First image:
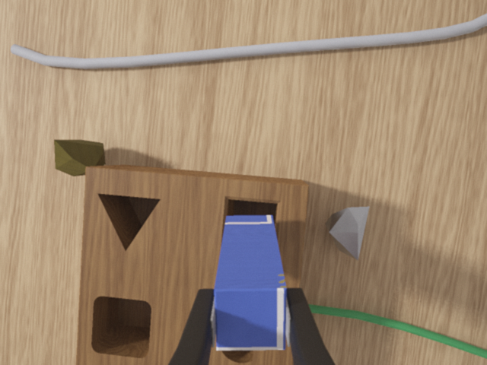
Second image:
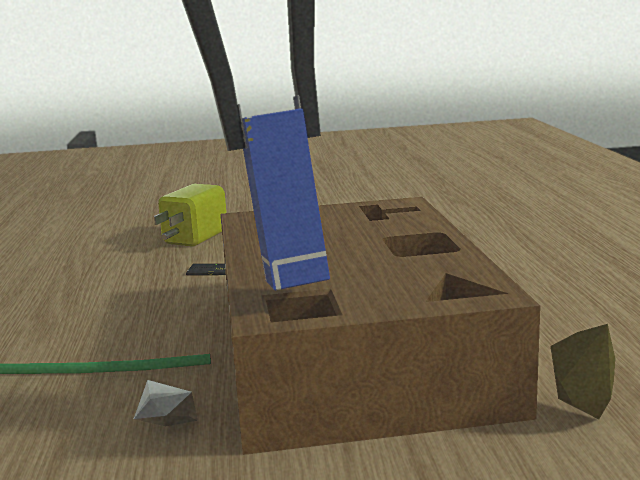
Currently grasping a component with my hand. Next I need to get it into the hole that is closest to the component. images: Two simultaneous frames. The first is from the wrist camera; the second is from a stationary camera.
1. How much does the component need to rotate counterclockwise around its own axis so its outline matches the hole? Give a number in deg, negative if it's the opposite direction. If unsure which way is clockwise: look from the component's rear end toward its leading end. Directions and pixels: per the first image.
-5
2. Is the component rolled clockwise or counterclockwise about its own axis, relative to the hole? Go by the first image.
Counterclockwise
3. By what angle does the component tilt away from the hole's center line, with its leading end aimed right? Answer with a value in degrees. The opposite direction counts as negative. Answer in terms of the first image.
-4
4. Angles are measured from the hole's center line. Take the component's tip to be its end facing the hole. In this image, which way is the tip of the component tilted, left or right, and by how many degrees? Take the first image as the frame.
Left, 4 degrees
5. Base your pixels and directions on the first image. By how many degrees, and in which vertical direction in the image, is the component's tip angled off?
11° up
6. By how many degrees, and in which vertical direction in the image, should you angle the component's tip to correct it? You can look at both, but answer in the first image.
11° down
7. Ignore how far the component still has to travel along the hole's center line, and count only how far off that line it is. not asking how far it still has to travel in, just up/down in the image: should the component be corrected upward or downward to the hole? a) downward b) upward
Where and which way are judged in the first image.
b
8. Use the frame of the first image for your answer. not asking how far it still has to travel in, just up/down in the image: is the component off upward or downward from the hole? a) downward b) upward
a
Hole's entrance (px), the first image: (250,226)
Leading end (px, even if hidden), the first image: (249,236)
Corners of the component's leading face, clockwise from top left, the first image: (227,216), (271,216), (271,255), (228,256)
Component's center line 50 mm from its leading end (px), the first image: (250,291)
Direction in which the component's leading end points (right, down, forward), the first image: [0.00, -0.25, 0.97]
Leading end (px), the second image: (297,281)
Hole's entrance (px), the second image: (300,304)
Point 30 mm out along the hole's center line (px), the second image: (296,233)
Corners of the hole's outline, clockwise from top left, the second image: (265,296), (327,290), (337,313), (270,320)
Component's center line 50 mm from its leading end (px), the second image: (276,158)
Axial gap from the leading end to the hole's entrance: 9 mm
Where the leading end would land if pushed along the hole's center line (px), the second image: (298,301)
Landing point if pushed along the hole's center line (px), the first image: (250,232)
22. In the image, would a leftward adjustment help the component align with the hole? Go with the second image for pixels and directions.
No
